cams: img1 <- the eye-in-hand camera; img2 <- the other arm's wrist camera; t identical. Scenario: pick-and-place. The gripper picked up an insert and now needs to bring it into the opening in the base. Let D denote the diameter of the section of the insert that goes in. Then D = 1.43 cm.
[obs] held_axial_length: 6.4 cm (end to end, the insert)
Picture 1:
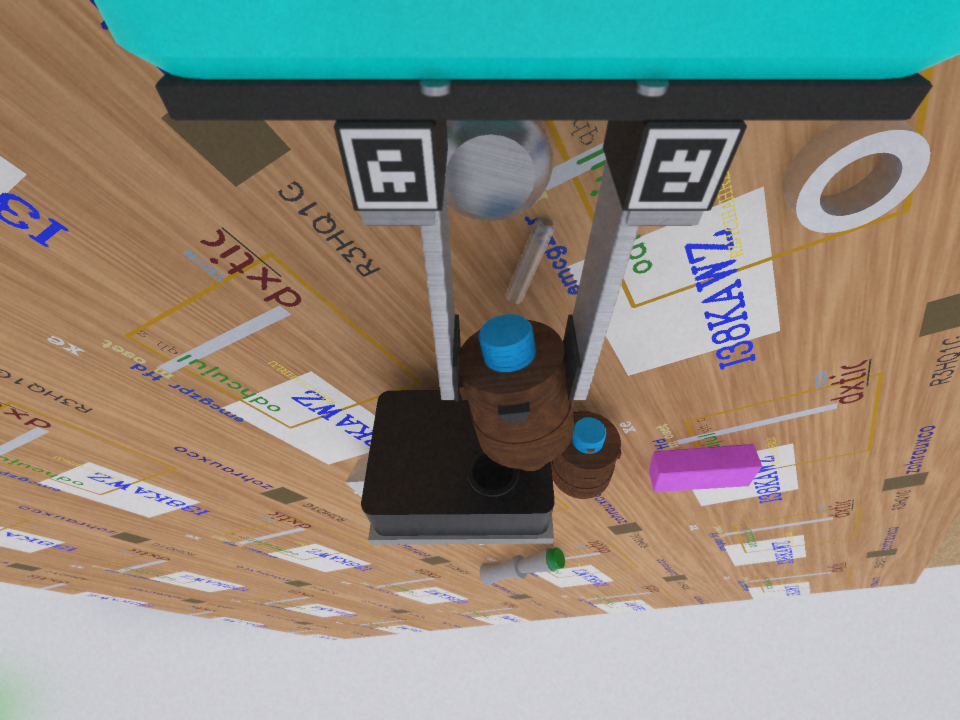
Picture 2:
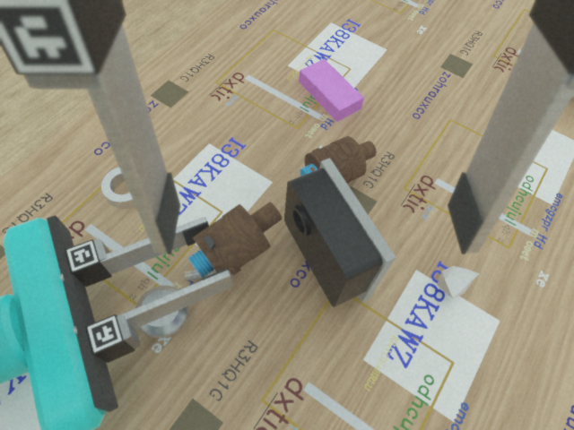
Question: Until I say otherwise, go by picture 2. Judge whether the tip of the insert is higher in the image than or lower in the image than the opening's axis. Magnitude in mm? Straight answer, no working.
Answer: Higher, 12.7 mm

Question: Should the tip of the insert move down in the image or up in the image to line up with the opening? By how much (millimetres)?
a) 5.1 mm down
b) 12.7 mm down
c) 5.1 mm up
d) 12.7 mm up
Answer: b

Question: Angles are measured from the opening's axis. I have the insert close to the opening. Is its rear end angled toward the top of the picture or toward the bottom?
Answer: Bottom

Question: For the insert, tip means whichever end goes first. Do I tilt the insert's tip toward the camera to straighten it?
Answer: No.

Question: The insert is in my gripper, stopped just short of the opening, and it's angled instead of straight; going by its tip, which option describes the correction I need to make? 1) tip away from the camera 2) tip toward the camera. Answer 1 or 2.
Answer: 1

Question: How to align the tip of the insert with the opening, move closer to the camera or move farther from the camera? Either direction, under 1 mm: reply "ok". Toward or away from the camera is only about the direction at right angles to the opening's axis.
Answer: Closer

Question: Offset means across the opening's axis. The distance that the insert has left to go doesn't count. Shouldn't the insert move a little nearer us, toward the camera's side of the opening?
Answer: Yes

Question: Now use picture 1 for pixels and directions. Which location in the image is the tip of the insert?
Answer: (531, 456)

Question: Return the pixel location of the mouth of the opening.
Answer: (492, 470)

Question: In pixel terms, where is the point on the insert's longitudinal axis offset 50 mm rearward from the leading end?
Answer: (511, 363)

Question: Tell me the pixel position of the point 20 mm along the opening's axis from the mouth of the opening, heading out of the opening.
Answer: (492, 447)

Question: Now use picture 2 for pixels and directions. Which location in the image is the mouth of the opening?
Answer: (298, 221)

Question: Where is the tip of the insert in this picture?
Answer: (276, 210)

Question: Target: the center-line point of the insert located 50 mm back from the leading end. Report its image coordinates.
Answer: (213, 255)

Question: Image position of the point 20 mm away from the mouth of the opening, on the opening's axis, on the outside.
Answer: (270, 233)

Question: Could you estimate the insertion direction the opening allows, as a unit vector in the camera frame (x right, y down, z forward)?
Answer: [0.89, -0.37, 0.26]

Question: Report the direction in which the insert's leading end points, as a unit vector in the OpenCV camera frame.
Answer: [0.80, -0.57, 0.18]

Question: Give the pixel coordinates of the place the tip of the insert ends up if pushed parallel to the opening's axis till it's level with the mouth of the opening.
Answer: (288, 205)

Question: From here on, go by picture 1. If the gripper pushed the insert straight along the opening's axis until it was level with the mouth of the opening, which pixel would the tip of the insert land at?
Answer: (529, 466)

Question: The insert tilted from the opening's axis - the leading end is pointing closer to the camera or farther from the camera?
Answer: Closer

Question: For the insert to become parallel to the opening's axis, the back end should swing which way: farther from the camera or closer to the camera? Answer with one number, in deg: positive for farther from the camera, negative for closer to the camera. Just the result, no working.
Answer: -8.4

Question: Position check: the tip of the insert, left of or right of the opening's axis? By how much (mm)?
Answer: Right, 14.7 mm

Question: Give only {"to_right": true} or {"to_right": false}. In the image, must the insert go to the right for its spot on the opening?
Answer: {"to_right": false}
